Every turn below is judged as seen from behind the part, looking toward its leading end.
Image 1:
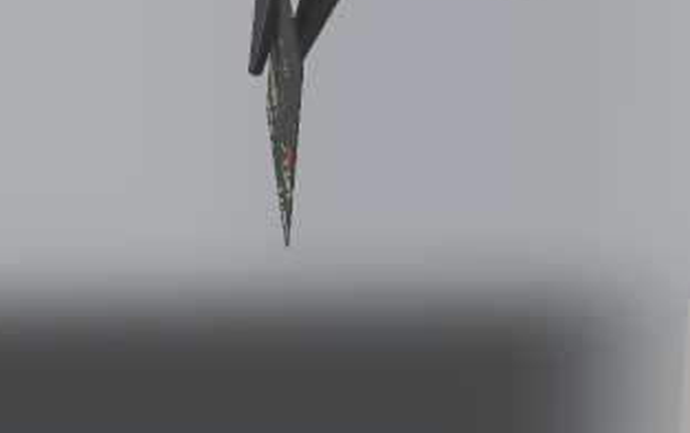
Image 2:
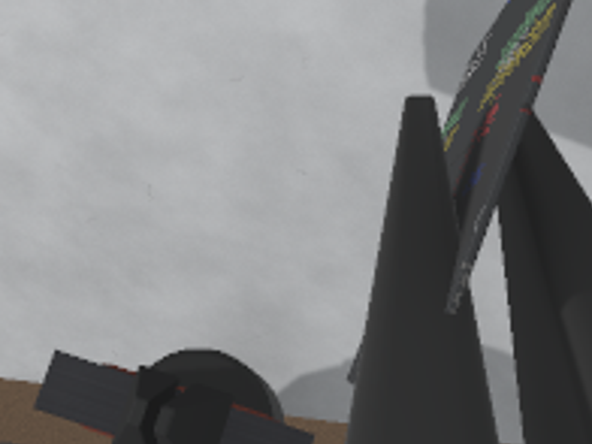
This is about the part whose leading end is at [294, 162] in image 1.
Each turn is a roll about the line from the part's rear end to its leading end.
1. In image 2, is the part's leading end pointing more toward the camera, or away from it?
Away

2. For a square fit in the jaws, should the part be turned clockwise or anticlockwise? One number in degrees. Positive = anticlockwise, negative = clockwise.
22
